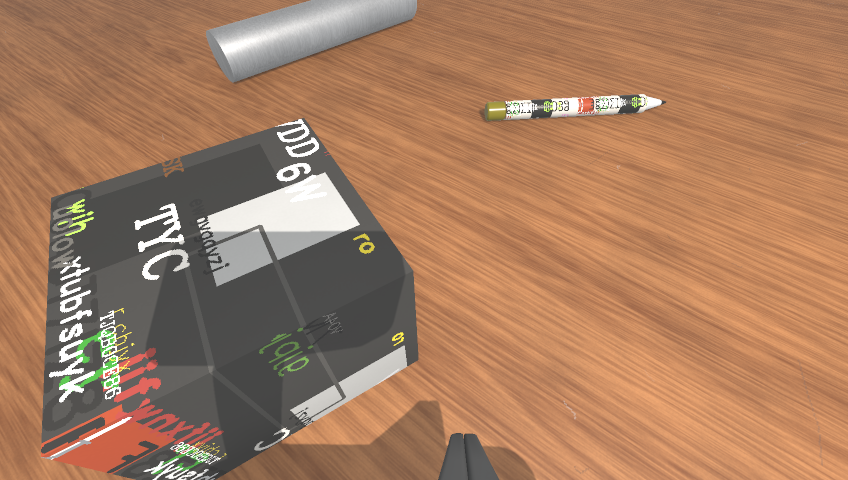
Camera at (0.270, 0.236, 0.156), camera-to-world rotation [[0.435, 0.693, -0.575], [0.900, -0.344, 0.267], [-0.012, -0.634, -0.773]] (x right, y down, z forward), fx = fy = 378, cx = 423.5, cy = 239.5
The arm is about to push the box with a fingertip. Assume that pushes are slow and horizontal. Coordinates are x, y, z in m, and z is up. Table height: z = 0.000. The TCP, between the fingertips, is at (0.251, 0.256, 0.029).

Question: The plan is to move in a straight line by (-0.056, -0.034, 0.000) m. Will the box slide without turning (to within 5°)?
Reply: Yes.

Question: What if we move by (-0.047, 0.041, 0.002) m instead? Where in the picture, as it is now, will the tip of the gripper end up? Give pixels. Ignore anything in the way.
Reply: (495, 273)

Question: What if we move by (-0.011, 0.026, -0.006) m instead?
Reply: (510, 376)

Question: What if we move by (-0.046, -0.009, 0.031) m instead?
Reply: (368, 282)
